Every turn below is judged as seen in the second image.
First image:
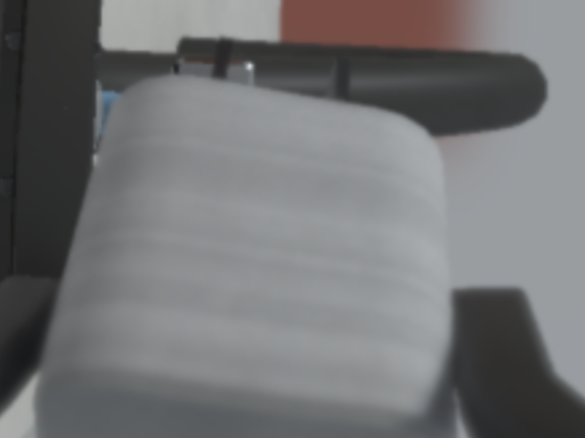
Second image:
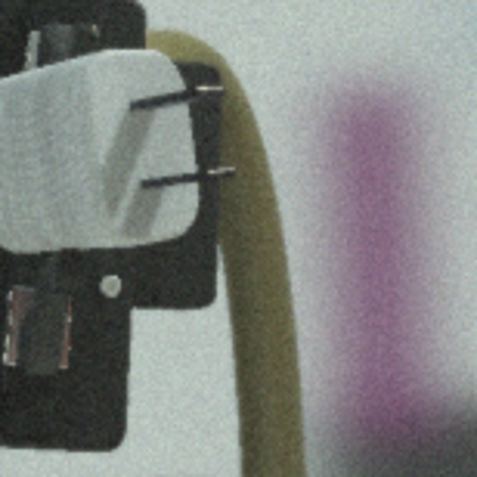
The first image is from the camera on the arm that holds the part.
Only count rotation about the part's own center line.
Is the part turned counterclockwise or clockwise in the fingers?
counterclockwise

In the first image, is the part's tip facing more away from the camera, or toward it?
away
